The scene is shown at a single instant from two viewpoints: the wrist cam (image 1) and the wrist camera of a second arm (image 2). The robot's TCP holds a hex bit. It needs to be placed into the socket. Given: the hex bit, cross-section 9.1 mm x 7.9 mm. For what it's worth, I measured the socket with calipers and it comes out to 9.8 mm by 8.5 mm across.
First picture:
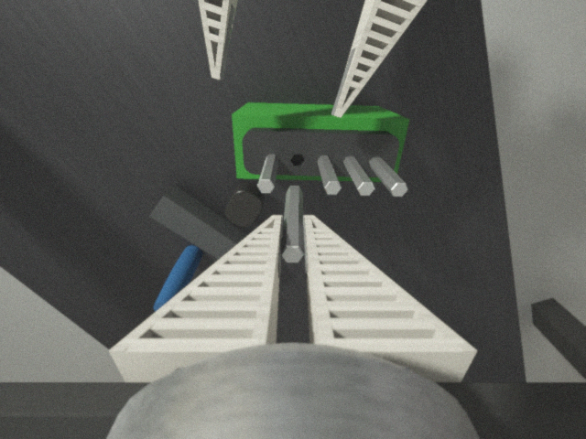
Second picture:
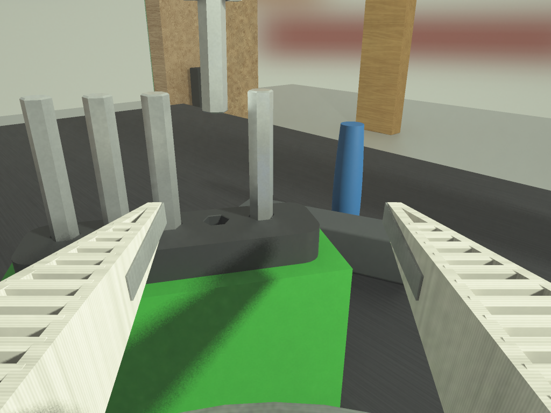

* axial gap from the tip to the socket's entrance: 40 mm
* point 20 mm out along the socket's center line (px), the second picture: (213, 169)
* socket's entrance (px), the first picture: (298, 160)
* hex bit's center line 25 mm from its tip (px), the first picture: (293, 212)

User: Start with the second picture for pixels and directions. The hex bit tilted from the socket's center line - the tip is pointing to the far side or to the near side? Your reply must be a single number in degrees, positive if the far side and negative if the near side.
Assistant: -1

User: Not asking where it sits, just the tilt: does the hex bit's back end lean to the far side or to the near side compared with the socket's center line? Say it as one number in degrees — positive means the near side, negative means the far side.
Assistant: -1
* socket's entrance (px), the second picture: (216, 219)

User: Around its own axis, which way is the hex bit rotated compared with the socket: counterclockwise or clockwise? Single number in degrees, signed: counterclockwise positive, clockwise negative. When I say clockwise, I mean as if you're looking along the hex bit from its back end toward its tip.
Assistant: 1

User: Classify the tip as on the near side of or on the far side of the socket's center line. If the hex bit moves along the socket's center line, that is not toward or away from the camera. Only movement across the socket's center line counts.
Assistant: far side

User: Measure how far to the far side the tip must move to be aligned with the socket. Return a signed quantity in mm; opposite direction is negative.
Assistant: -6
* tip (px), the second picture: (215, 111)
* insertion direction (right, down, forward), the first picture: [0.00, -0.49, 0.87]
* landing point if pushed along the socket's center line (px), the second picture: (220, 213)
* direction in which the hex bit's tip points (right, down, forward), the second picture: [-0.02, 0.92, 0.39]
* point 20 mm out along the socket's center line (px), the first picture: (298, 170)
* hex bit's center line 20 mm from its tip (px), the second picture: (213, 52)
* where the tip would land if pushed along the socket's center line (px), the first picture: (294, 169)
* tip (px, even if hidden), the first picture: (294, 191)

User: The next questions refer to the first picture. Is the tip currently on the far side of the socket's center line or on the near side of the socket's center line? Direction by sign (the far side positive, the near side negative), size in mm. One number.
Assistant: 6

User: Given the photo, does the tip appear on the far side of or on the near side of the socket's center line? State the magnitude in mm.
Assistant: 6 mm to the far side
